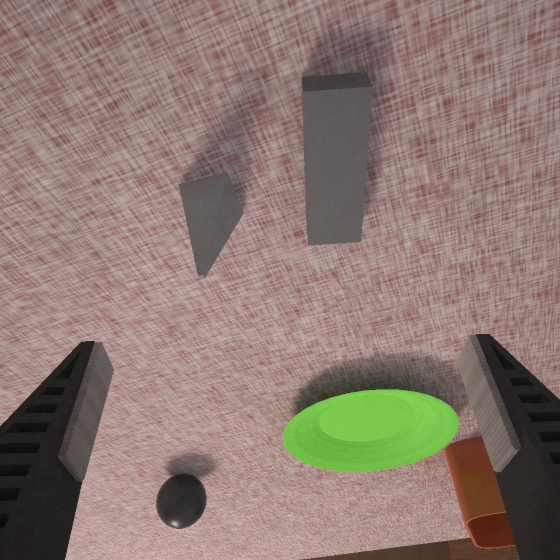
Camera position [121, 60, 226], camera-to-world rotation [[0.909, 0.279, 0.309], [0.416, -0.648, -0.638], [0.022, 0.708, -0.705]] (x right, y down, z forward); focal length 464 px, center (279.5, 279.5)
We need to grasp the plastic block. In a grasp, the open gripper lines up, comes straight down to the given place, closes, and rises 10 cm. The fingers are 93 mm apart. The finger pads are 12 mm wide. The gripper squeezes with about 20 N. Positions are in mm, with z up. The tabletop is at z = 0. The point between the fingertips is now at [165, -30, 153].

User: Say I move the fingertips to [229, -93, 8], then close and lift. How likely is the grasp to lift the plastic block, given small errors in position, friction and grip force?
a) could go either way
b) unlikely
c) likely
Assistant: a

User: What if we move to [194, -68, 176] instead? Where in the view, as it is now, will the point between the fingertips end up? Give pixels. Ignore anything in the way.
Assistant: [321, 506]

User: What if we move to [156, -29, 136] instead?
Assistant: [255, 293]

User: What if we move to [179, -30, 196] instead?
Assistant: [352, 539]

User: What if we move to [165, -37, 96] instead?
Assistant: [272, 234]
